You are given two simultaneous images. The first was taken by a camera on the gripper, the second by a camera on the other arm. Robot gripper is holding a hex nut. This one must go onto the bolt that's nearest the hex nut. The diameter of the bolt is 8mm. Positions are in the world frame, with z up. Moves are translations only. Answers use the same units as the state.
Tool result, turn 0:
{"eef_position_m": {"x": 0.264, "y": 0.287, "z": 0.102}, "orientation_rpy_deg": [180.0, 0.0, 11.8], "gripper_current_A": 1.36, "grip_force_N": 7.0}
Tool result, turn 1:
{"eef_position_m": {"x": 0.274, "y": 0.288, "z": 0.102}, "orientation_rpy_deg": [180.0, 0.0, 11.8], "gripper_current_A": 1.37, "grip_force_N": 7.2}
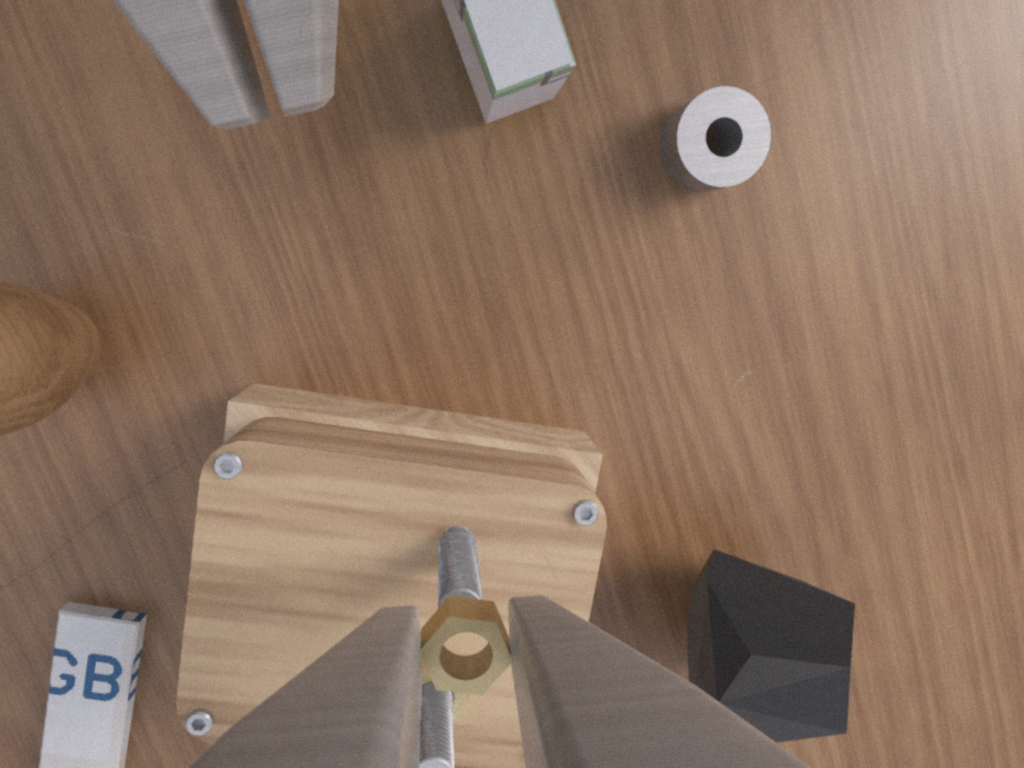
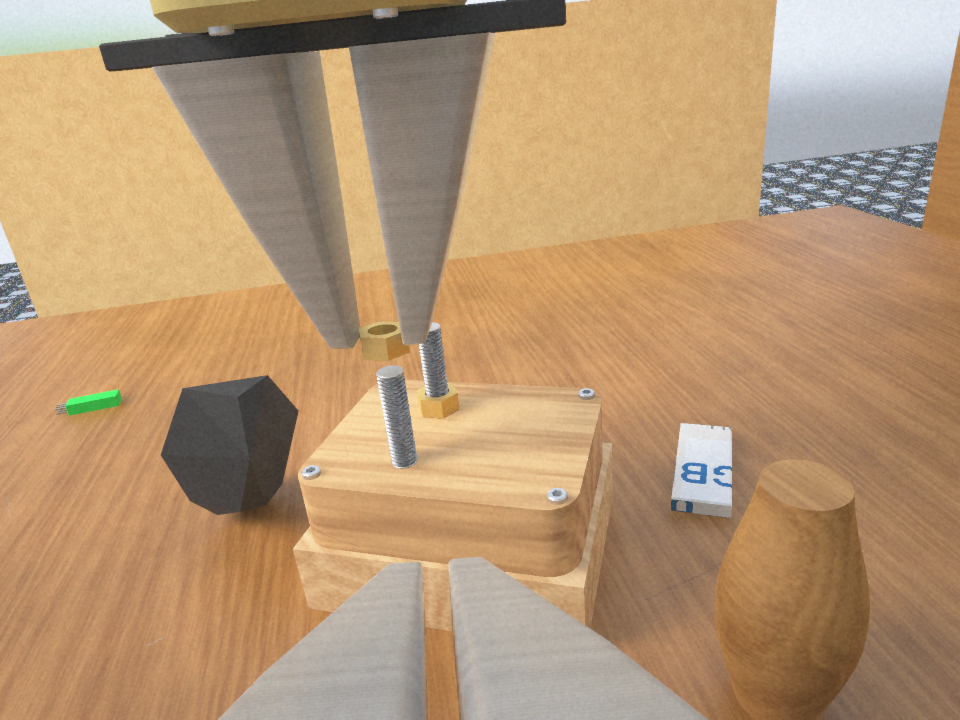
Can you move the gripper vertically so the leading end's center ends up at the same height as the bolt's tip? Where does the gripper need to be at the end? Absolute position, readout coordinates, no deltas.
{"x": 0.274, "y": 0.288, "z": 0.097}
